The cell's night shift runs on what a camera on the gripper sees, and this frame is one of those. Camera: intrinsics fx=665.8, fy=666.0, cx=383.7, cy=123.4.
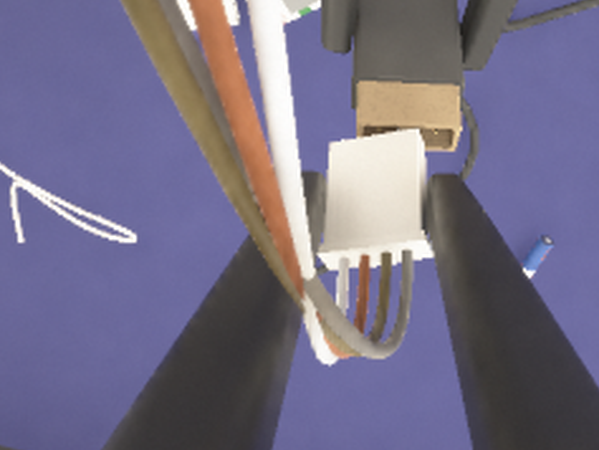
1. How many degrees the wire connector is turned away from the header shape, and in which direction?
20° counterclockwise
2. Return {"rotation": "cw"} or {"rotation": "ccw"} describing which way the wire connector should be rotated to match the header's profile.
{"rotation": "cw"}
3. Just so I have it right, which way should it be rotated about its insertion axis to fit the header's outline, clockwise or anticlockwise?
Clockwise
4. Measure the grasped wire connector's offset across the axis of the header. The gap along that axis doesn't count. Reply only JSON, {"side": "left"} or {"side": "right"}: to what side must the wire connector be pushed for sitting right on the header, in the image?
{"side": "right"}
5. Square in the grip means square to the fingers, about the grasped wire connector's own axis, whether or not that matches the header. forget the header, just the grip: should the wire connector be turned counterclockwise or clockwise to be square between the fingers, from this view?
clockwise
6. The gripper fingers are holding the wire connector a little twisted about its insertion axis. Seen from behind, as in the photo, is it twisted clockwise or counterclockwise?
Counterclockwise
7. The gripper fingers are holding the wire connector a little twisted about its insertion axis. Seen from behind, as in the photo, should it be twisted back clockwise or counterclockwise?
Clockwise
